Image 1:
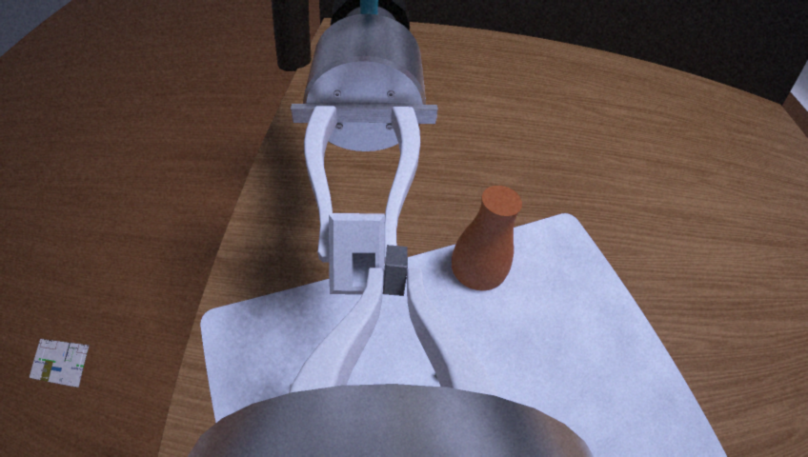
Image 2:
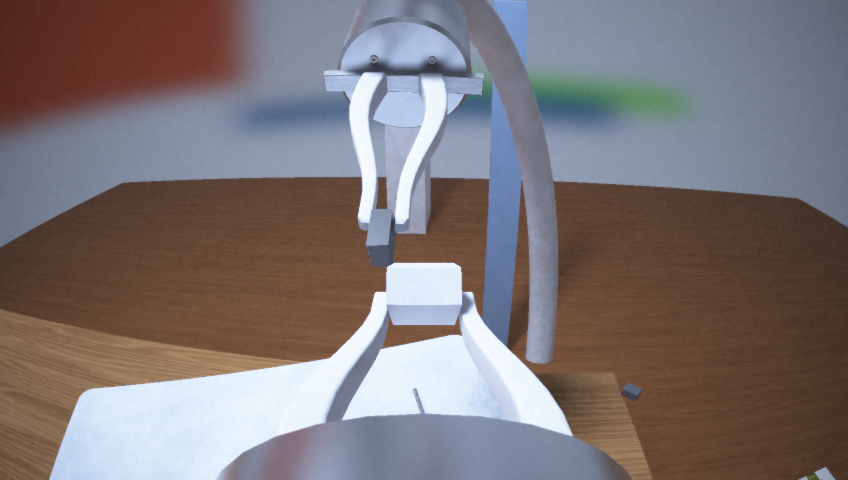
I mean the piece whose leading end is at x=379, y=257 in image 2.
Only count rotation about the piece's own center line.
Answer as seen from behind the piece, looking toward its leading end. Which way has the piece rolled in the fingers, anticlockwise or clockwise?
Clockwise
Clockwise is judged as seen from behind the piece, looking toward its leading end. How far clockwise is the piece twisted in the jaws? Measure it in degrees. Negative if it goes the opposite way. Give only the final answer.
+5
